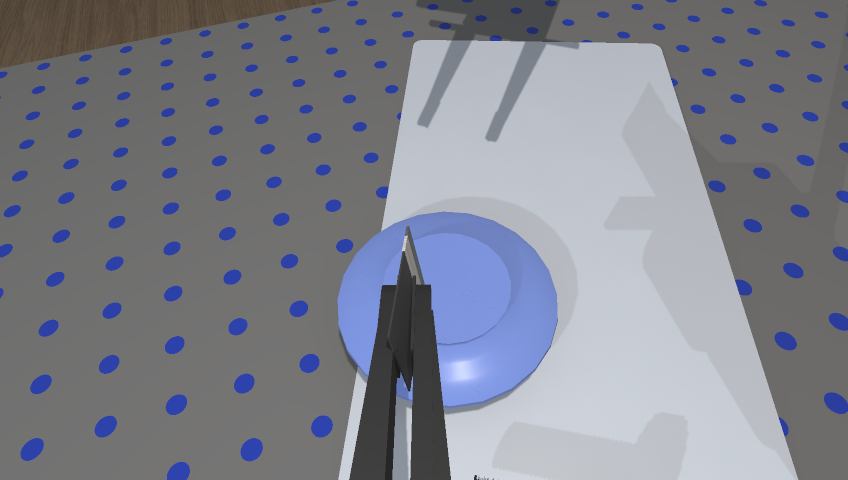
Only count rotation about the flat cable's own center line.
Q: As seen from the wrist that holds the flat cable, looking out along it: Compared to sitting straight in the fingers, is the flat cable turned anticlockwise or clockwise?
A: Anticlockwise
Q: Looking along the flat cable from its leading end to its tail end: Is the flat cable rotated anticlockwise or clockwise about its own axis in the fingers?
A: Clockwise
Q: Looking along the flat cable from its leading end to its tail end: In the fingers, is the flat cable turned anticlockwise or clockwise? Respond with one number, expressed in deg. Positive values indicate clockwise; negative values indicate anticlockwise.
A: +8.6
